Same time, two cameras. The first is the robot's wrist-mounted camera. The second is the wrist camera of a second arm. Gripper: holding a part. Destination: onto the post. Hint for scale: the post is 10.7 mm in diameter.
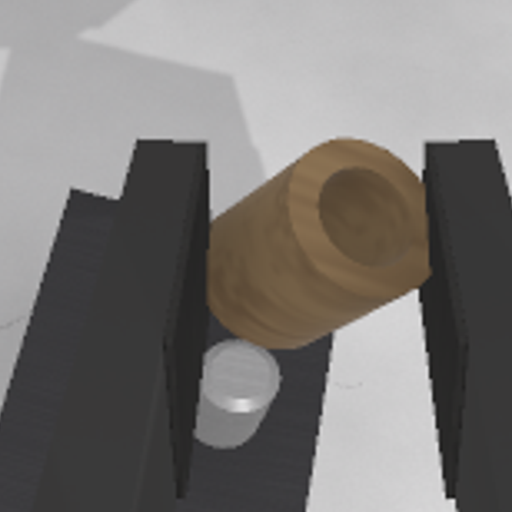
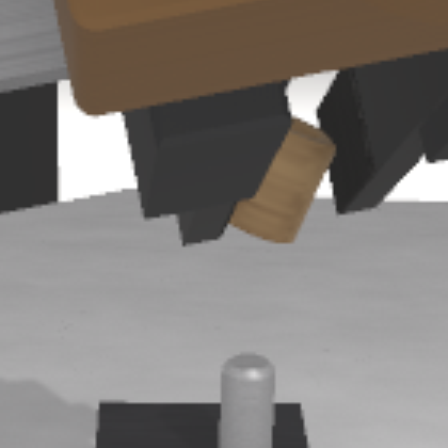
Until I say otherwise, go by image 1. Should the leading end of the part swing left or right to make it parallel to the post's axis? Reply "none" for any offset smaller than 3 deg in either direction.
right
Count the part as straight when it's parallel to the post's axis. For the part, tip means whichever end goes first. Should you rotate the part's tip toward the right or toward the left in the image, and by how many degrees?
Toward the right, 21°
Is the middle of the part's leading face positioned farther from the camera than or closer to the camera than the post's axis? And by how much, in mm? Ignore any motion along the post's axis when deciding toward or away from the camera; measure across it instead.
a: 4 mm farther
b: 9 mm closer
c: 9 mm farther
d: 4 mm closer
a
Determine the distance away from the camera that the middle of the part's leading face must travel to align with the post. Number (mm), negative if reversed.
-4
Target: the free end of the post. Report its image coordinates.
(240, 372)
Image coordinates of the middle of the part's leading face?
(268, 276)
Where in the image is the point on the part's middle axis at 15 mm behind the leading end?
(339, 233)
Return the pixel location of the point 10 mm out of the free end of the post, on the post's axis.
(249, 351)
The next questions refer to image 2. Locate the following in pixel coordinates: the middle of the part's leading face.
(250, 222)
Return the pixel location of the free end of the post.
(249, 361)
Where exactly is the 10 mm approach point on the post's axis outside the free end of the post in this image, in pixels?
(251, 314)
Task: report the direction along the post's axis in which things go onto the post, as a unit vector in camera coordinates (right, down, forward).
[0.00, 0.88, 0.47]
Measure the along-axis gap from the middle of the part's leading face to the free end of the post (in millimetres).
28
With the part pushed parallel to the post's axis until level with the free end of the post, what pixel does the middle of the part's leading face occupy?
(245, 354)
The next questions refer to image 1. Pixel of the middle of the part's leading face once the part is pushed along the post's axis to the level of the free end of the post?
(240, 347)
